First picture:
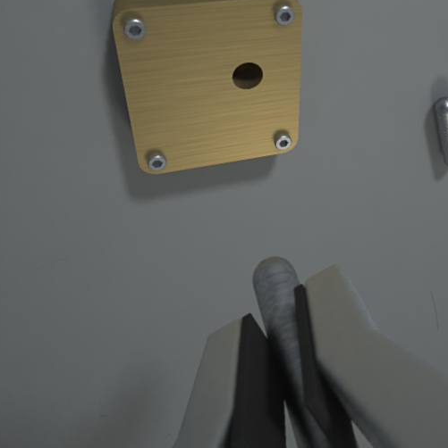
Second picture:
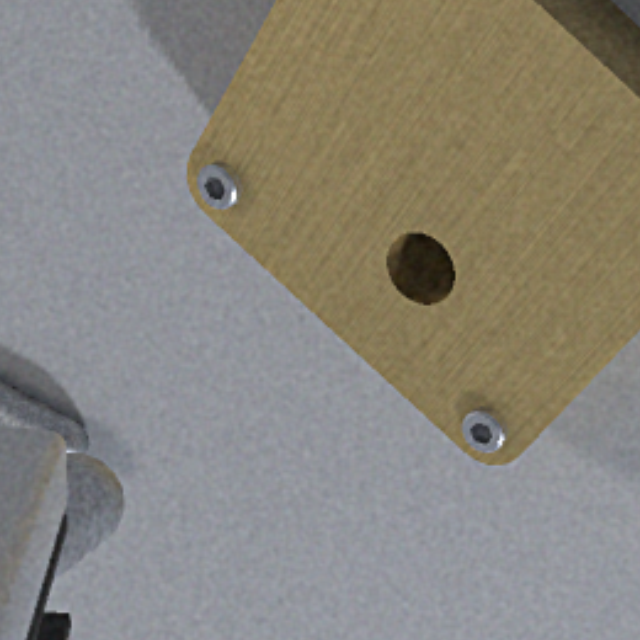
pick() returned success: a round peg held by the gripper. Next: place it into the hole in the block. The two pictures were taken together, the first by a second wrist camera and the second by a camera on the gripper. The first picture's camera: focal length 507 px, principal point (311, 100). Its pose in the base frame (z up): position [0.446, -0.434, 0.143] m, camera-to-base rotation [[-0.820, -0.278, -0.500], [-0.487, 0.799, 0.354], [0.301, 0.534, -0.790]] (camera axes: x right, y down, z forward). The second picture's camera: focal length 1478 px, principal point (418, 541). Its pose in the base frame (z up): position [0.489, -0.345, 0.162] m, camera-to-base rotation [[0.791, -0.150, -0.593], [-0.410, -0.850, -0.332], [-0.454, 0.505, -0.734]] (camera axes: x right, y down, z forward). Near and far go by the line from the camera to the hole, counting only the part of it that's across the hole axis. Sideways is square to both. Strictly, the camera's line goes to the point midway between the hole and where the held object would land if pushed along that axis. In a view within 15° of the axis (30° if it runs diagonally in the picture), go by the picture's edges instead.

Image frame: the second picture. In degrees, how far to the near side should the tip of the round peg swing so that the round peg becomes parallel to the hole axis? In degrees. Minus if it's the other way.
-2
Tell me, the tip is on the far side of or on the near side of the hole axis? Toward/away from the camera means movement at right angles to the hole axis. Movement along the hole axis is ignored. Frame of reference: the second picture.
near side
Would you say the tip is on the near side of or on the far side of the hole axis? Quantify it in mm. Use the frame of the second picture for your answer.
9.3 mm to the near side
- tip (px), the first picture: (269, 261)
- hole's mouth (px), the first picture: (247, 76)
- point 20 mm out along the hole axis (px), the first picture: (262, 113)
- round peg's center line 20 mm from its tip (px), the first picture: (301, 362)
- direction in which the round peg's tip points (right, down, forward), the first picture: [-0.32, -0.57, 0.76]
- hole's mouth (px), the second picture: (420, 268)
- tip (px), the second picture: (105, 480)
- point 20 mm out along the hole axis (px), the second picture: (339, 335)
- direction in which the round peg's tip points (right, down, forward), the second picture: [0.50, -0.49, 0.72]
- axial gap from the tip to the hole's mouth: 67.2 mm
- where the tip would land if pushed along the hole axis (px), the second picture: (455, 207)
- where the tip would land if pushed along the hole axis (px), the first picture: (215, 83)
